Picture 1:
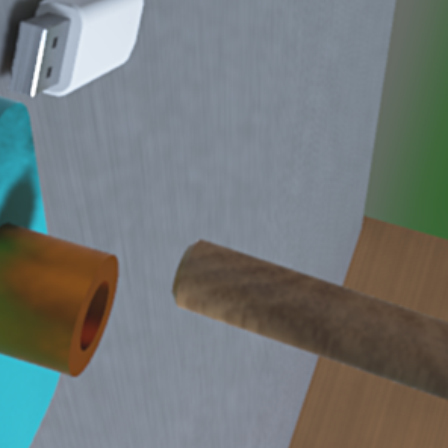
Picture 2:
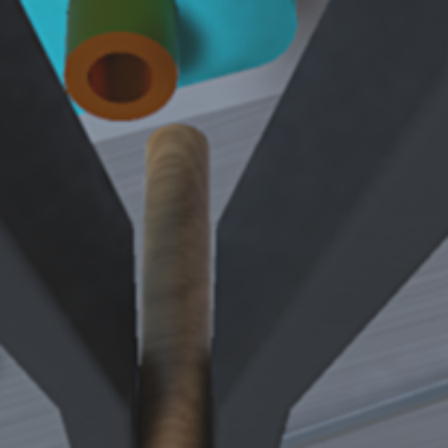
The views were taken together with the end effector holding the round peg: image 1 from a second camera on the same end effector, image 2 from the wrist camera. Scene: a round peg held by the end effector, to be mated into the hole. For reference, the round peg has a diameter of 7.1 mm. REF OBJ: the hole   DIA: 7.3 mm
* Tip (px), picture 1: (183, 270)
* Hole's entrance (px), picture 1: (94, 315)
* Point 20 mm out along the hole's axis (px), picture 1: (285, 374)
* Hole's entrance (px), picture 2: (120, 78)
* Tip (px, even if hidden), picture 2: (177, 144)
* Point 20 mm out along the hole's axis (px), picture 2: (117, 202)
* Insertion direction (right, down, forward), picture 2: [0.00, -0.76, 0.65]
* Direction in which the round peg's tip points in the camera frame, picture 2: [0.01, -0.73, 0.69]
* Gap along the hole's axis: 7.5 mm
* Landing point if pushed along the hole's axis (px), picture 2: (177, 99)
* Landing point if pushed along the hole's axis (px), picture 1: (111, 249)
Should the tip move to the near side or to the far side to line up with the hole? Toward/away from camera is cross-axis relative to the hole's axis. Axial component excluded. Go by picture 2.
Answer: Near side
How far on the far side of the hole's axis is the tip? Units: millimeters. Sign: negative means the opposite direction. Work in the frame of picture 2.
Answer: 3.0
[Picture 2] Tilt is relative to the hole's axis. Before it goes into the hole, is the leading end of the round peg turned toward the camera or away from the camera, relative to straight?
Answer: away
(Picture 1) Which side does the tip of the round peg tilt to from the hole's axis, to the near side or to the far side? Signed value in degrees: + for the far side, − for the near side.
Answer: 2
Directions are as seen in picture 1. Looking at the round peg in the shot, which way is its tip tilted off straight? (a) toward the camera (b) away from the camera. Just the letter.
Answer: b
